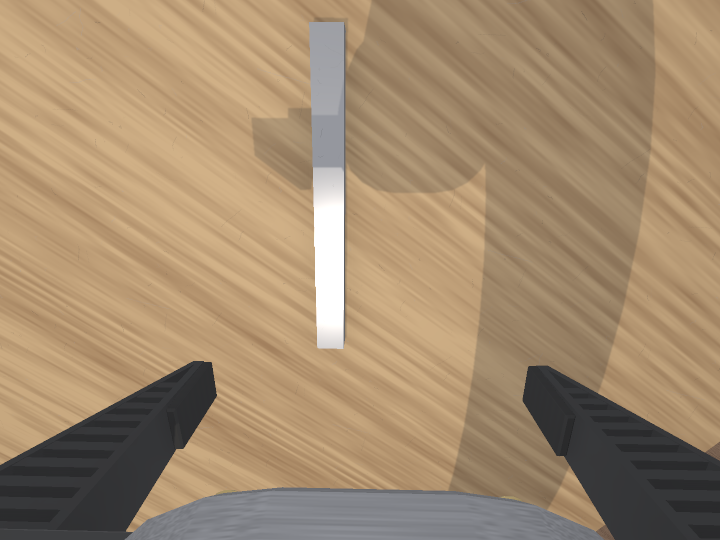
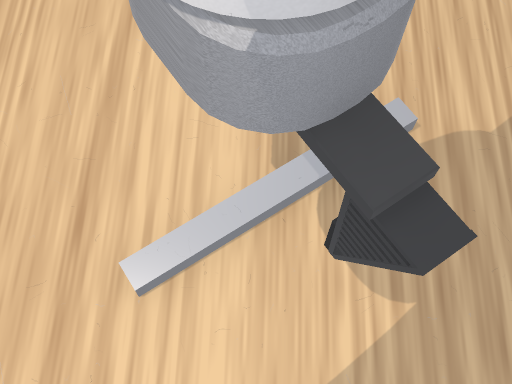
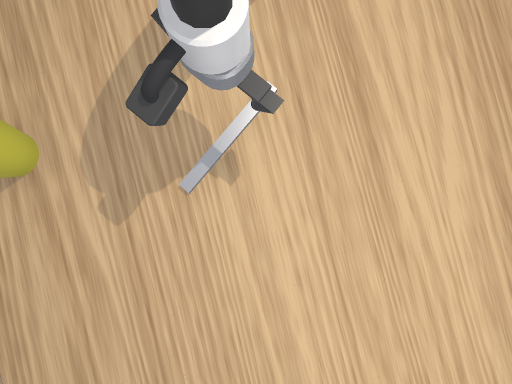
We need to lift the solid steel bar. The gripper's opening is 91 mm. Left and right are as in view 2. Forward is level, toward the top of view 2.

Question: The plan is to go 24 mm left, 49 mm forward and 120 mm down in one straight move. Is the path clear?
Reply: Yes.
